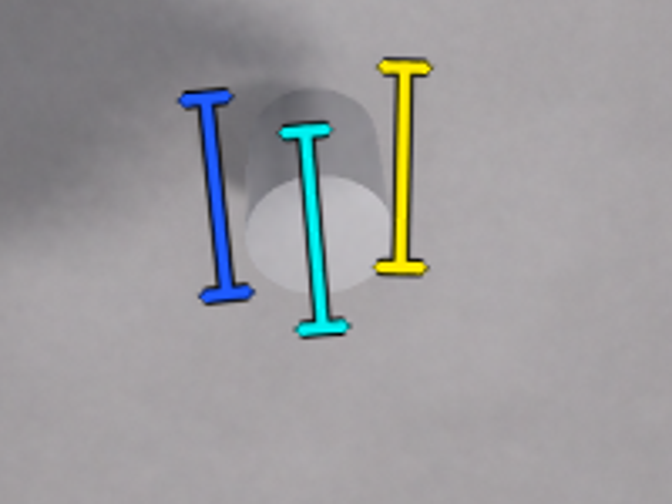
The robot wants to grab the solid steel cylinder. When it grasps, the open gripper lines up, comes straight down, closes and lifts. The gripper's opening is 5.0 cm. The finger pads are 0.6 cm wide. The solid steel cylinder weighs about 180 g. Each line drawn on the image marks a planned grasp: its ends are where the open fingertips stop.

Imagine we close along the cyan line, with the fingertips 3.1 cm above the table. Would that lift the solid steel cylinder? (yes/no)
yes
